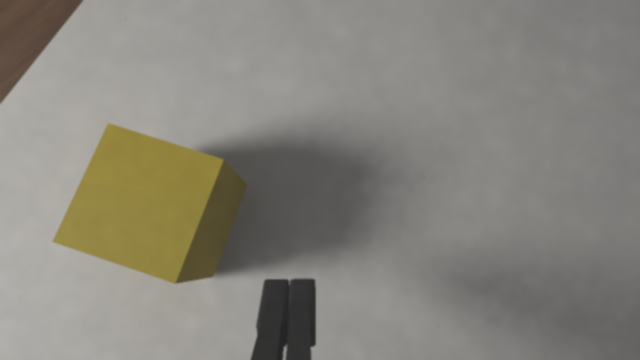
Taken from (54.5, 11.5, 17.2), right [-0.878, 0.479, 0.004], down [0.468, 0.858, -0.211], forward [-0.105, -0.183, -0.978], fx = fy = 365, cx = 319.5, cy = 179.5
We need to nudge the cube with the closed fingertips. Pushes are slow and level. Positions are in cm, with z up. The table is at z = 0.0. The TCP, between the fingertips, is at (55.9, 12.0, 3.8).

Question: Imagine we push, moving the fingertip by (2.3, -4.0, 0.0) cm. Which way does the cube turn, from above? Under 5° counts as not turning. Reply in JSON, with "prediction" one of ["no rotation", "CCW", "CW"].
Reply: {"prediction": "no rotation"}

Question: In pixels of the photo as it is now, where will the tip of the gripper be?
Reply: (184, 221)

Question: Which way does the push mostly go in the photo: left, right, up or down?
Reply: left

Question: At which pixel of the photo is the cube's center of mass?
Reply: (166, 208)

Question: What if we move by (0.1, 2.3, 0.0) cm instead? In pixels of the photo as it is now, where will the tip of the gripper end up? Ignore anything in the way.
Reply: (320, 353)

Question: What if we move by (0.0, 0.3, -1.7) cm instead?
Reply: (297, 293)

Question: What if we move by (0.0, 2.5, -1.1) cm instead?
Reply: (323, 348)

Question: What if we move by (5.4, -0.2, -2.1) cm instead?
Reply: (169, 348)

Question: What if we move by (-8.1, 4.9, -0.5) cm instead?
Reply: (550, 299)

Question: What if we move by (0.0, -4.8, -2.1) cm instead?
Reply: (241, 183)

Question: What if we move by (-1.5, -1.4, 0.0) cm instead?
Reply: (308, 234)
